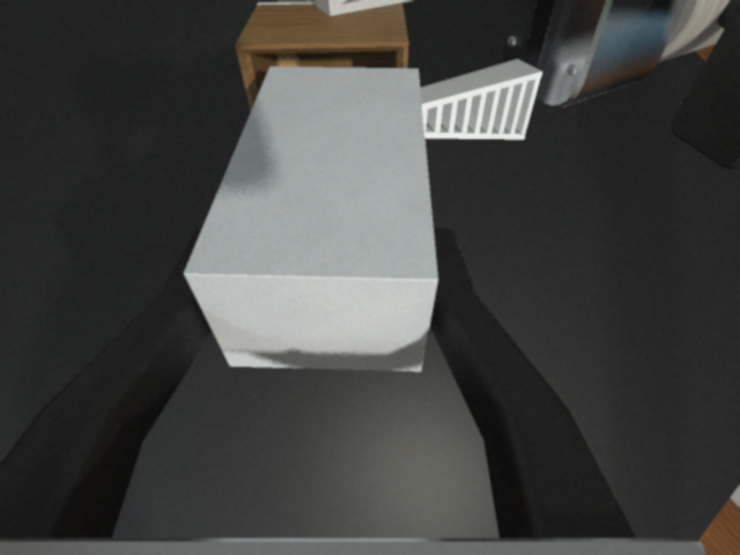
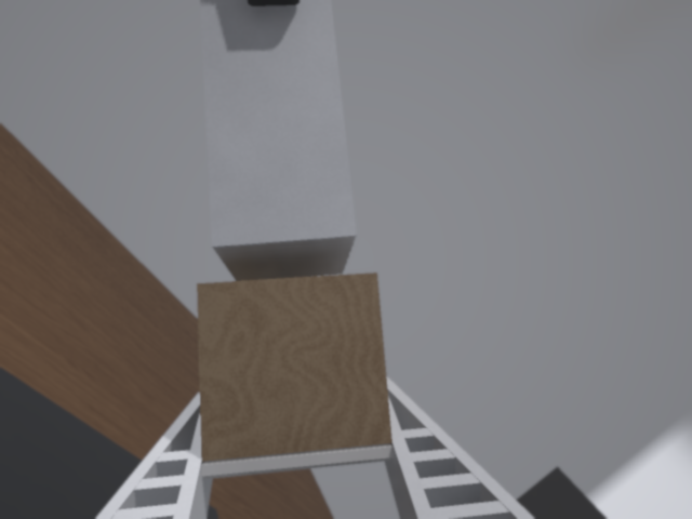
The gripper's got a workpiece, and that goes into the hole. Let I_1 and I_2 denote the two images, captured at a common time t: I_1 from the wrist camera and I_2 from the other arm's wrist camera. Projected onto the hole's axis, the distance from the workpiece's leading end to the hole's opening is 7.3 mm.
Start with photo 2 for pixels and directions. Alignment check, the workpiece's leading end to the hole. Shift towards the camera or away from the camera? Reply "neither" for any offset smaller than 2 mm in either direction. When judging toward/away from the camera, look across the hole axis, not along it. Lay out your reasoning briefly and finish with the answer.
Photo 2: tip at (288,262), hole at (289,292)
Photo 1: tip at (346,118), hole at (327,108)
Let g be the gap along the axis, d the offset away from photo 2's camera, and s the offset to the right in photo 2
s ≈ 0.1 mm
In photo 2 it looks 8.0 mm out along the axis: 0.99 g - 0.13 d = 8.0
In photo 1 it looks 6.4 mm across the axis (right is positive): -0.98 d - 0.22 s = 6.4
Solving: g = 7.2 mm, d = -6.6 mm
So: away
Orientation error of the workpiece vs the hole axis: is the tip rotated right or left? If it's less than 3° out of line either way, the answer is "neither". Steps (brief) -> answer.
Tip at (288,262)
50 mm back along its center line: (274,94)
If it were straight, that would be at (278,91)
The difference has a component of 3.7 px left
At about 3.51 px/mm, that's 3.7 / 3.51 = 1.1 mm
Its rear end leans asin(1.1 / 50) = 1° that way, so its tip points right
So: neither
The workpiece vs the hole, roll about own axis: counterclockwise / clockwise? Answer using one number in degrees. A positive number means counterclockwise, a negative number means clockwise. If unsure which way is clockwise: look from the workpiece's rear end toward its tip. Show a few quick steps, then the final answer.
Across its tip, its midline runs from (226,268) to (348,257)
Matched to the hole, that would run from (226,267) to (348,258)
So it's rolled about 1° clockwise
So: -1
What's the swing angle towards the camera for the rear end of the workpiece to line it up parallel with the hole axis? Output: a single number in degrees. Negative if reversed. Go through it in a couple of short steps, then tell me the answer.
Tip at (288,262)
50 mm back along its center line: (274,94)
If it were straight, that would be at (278,91)
The difference has a component of 2.8 px away from the camera
At about 1.73 px/mm, that's 2.8 / 1.73 = 1.6 mm
Its rear end leans asin(1.6 / 50) = 2° that way, so its tip points towards the camera
So: +2
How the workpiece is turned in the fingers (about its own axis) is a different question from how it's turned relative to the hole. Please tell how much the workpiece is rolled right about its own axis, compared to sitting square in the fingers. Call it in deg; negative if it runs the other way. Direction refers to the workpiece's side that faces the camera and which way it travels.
0
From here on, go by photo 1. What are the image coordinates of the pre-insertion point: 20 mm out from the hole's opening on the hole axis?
(323,139)
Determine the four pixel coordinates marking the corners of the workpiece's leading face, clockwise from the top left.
(270,66), (418,68), (410,161), (286,159)
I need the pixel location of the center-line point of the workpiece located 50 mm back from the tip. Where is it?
(332,219)
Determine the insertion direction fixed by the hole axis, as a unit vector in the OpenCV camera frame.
[0.00, -0.74, 0.67]
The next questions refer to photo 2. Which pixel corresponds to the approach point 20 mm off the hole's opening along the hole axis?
(285,223)
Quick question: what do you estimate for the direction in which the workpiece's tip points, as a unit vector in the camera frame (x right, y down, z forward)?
[0.10, 0.97, -0.21]
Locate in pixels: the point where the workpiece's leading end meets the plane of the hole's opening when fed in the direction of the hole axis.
(289,289)
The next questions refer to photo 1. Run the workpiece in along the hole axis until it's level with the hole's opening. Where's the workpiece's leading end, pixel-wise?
(347,107)
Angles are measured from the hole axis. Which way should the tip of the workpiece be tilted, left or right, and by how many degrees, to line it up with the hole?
Left, 2 degrees
